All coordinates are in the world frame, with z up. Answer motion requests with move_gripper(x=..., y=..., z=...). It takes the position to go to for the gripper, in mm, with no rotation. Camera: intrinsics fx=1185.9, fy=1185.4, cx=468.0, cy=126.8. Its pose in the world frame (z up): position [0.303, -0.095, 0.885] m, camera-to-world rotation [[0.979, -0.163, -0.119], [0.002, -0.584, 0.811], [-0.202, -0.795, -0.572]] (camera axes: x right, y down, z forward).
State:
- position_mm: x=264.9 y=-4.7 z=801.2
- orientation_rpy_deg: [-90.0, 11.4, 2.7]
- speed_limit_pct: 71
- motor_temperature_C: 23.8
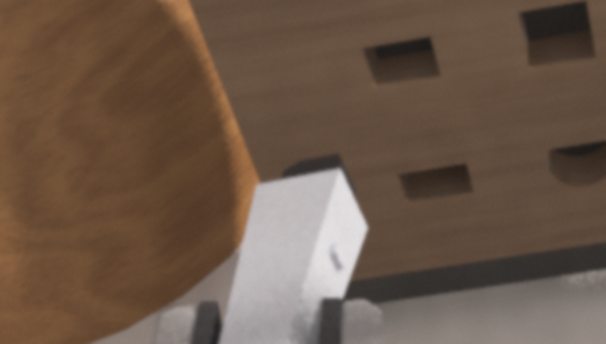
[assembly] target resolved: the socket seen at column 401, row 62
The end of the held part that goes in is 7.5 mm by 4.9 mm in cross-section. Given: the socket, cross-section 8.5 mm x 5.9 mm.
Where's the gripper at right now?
x=264.9 y=-4.7 z=801.2
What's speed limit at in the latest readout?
71%
